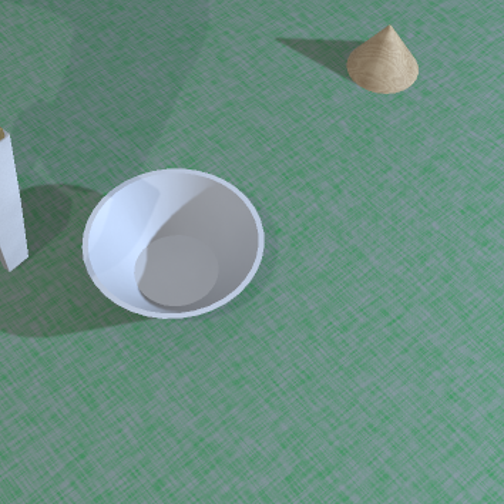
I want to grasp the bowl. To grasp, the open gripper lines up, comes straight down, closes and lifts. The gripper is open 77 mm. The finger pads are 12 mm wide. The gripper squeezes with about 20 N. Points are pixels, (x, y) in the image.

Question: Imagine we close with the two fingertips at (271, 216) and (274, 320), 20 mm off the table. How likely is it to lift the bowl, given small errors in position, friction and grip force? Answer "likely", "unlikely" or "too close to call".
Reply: unlikely
